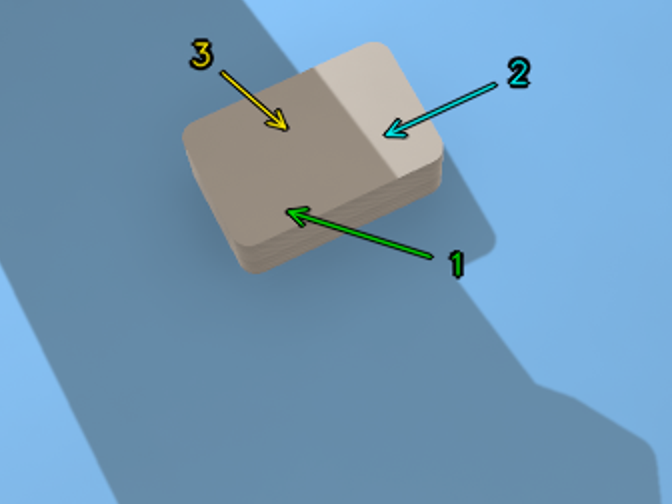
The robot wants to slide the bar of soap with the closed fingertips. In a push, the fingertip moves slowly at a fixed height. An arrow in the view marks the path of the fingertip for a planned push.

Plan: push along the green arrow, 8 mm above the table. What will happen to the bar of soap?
It slides, and turns clockwise by about 25° (seen from above).
